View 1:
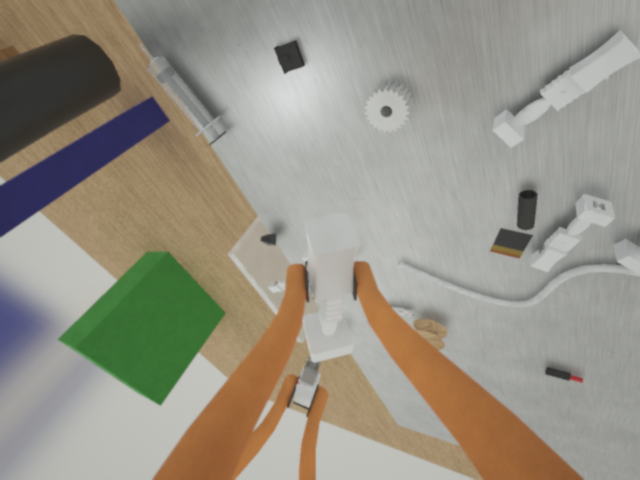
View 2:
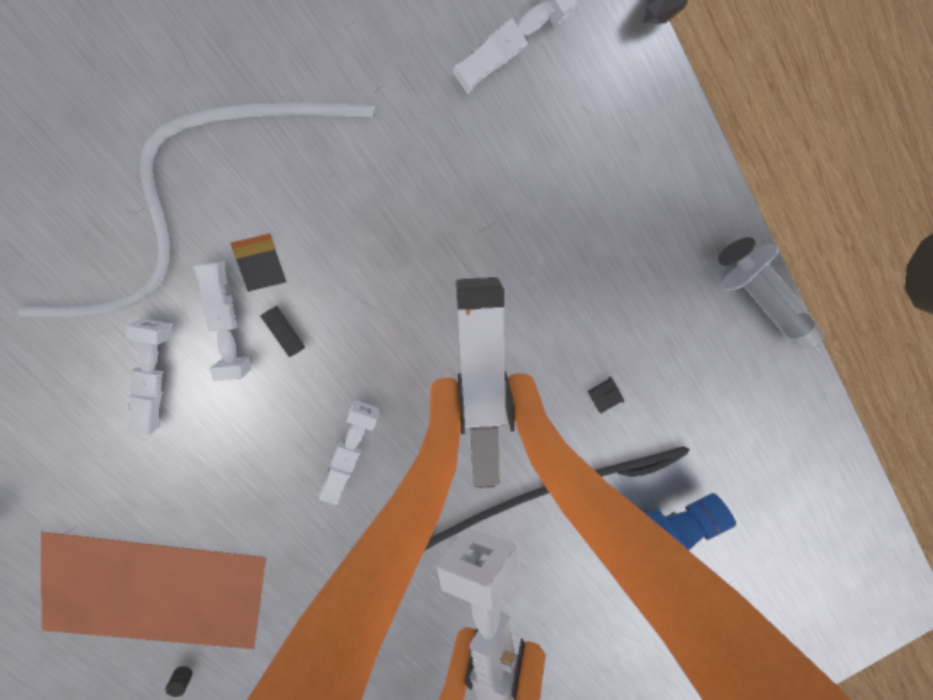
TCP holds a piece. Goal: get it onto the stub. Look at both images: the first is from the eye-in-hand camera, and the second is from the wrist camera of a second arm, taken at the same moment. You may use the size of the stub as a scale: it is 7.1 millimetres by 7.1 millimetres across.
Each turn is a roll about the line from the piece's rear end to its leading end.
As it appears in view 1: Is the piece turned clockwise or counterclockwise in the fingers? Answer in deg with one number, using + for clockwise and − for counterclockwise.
-12
